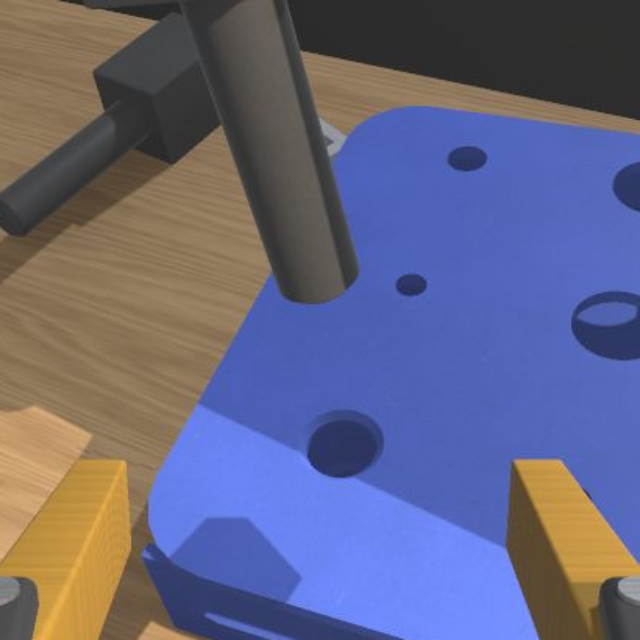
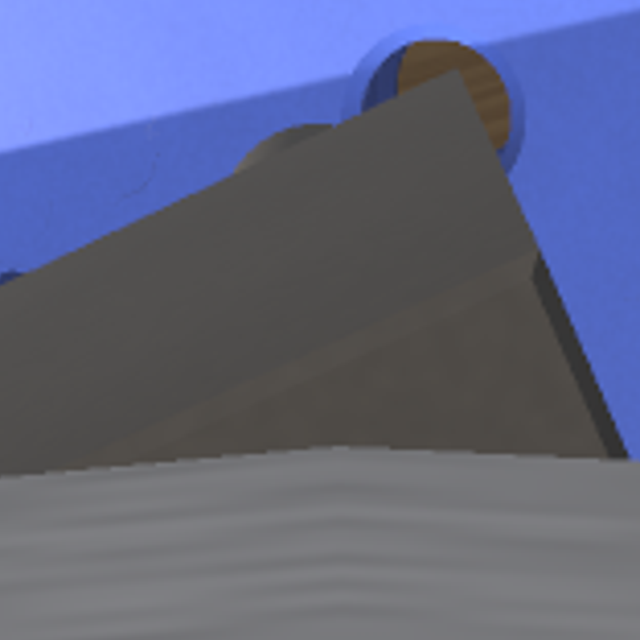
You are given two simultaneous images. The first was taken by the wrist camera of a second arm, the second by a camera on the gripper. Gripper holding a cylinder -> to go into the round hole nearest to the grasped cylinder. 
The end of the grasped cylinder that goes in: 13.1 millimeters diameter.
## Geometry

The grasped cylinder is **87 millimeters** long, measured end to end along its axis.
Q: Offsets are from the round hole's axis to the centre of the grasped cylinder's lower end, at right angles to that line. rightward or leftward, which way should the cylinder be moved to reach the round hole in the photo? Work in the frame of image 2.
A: rightward

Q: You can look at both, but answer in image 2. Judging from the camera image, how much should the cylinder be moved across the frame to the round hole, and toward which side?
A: 1.2 mm toward the right

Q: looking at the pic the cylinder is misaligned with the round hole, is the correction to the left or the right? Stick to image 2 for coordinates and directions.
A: to the right

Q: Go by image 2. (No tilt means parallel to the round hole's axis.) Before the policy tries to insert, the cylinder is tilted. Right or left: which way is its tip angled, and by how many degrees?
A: Left, 12 degrees
